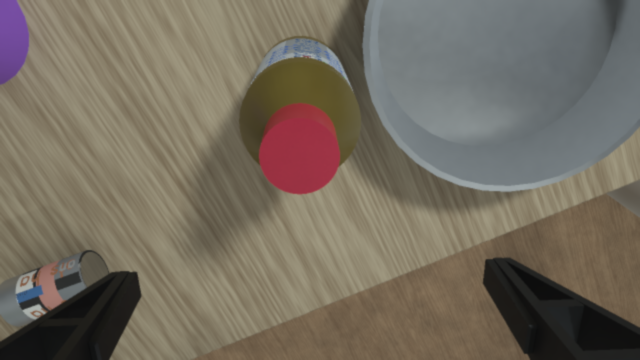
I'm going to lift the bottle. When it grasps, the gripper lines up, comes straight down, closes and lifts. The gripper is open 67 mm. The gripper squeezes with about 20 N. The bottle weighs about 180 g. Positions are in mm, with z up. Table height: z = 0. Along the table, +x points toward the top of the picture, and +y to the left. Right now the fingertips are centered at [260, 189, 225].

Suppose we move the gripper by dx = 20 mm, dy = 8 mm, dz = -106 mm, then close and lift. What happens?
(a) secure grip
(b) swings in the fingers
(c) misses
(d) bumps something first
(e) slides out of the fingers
c
